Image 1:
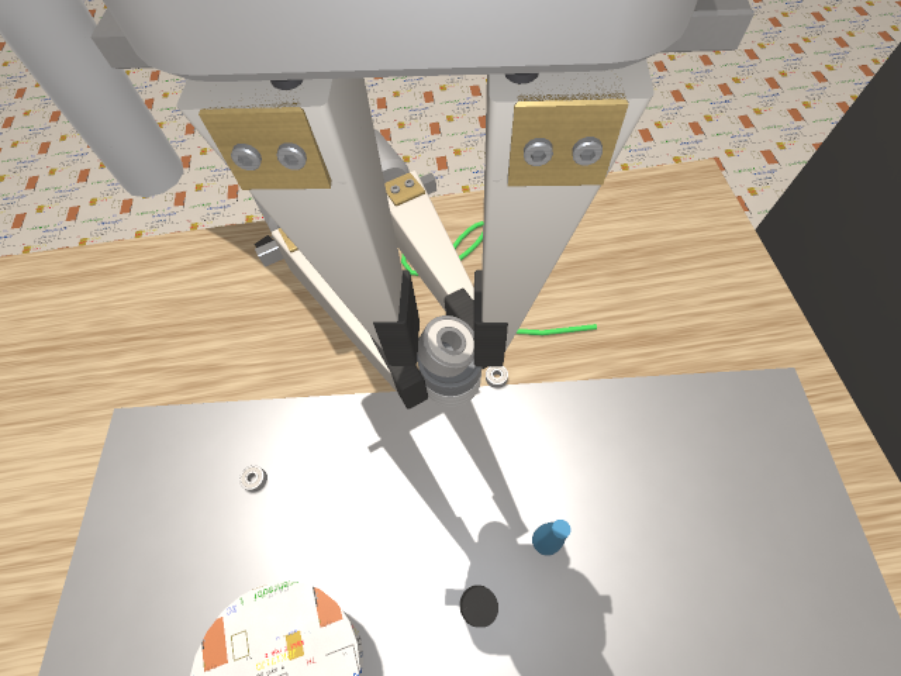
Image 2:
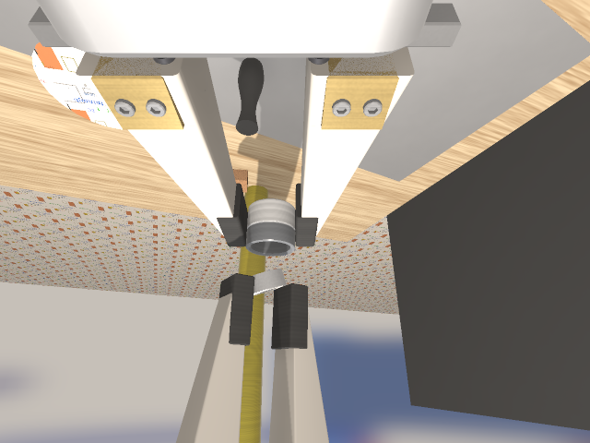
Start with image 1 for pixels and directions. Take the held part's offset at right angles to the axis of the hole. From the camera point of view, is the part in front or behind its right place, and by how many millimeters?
In front, 3.9 mm
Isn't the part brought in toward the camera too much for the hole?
Yes
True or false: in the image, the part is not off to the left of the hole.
False
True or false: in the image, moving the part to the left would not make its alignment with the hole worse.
False
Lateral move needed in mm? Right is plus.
2.3 mm
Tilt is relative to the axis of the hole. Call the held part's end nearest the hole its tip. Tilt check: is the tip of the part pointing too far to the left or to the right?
left
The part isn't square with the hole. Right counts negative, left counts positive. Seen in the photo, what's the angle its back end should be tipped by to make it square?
20.5°
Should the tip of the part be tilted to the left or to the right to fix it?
The tip should be tilted to the right.
